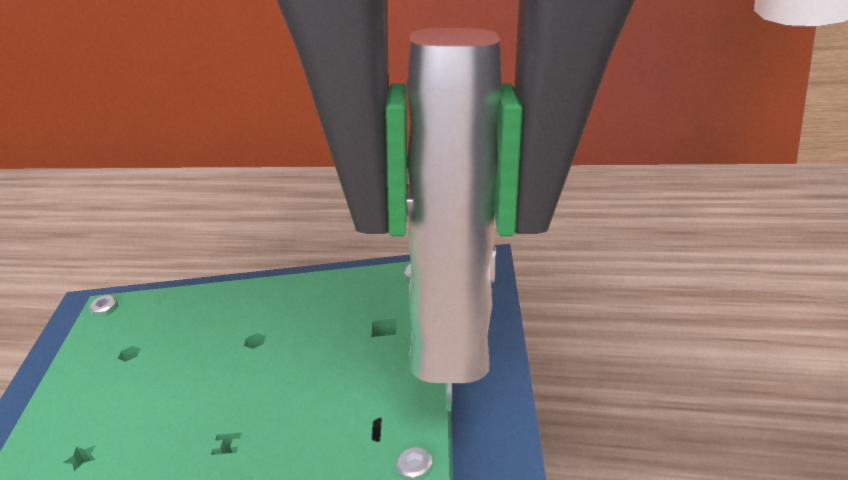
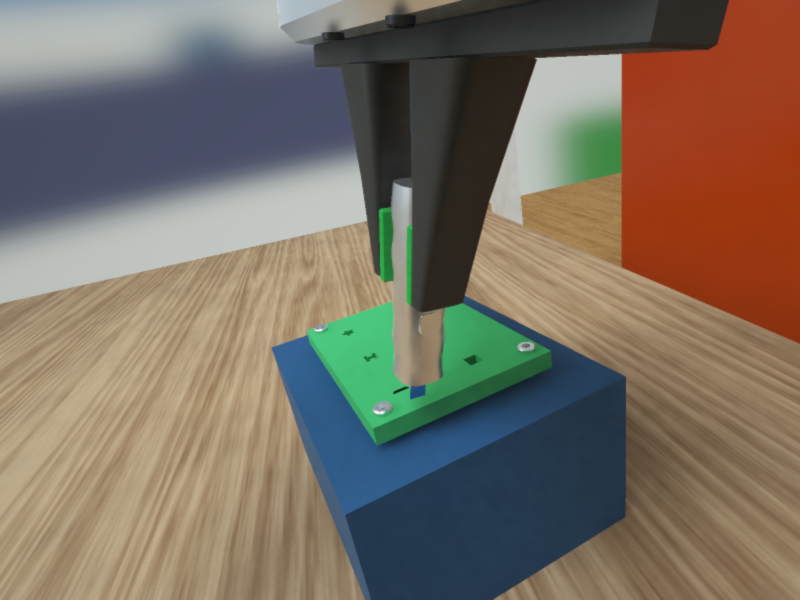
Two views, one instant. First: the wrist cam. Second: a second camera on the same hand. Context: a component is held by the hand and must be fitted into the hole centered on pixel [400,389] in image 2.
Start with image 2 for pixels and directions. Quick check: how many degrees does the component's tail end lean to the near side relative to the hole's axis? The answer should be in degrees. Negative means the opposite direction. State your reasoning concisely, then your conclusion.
If it were straight, the component would be seen about 56° from end-on
It's seen about 52° from end-on
Its tail end leans 56 - 52 = 4° to the near side, so its tip points to the far side
So: +4

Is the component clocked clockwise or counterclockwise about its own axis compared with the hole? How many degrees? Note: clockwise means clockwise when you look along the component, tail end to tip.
Counterclockwise, 1 degree

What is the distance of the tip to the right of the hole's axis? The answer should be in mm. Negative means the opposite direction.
+4.4

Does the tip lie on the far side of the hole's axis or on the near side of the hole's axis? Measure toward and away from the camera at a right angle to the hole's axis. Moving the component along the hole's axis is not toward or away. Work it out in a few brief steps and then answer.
Image 2: tip at (417,396), hole at (400,389)
Image 1: tip at (448,402), hole at (376,429)
Let g be the gap along the axis, d the offset away from image 2's camera, and s the offset to the right in image 2
s ≈ 4.4 mm
In image 2 it looks -2.8 mm out along the axis: 0.84 g + 0.54 d - 0.01 s = -2.8
In image 1 it looks 12.7 mm across the axis (right is positive): -0.85 d + 0.53 s = 12.7
Solving: g = 4.6 mm, d = -12.2 mm
So: Near side

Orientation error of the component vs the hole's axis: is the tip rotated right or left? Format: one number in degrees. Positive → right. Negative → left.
-10

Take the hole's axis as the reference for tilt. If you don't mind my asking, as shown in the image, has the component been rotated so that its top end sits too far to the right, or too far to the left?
Its top end sits 10° too far to the right.

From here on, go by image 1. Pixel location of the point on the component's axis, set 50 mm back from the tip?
(453,114)

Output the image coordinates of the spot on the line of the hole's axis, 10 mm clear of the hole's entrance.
(366,388)

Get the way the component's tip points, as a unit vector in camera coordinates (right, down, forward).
[0.00, 0.90, 0.44]

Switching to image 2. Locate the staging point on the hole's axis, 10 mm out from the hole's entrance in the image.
(394,362)

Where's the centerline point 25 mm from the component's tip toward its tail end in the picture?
(418,319)

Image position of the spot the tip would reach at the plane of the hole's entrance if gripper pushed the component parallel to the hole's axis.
(419,409)

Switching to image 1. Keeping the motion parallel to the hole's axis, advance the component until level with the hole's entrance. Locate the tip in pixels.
(451,421)

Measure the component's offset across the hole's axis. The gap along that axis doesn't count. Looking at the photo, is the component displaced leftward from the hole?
No

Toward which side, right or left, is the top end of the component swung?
right
